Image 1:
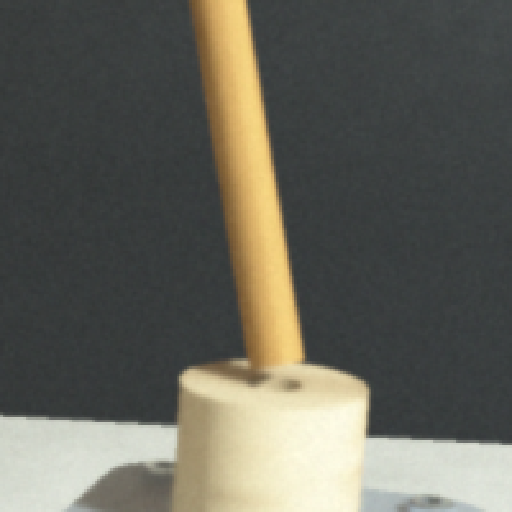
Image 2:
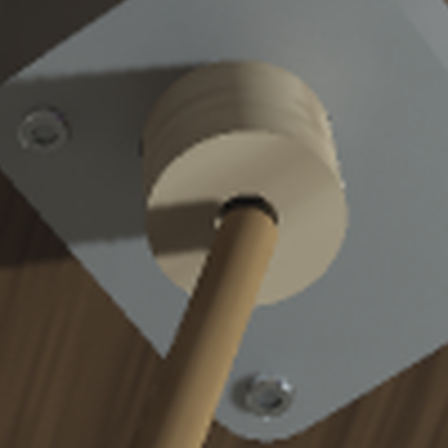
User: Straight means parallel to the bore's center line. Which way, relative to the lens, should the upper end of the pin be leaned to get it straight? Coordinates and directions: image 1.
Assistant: Toward the lens
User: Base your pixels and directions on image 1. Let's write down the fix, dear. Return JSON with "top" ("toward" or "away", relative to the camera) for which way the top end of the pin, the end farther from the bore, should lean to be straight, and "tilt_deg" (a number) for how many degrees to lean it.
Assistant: {"top": "toward", "tilt_deg": 9}
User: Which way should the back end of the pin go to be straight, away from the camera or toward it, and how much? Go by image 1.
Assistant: Toward the camera, 9 degrees.
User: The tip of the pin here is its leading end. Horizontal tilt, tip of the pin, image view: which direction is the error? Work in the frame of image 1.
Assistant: Right
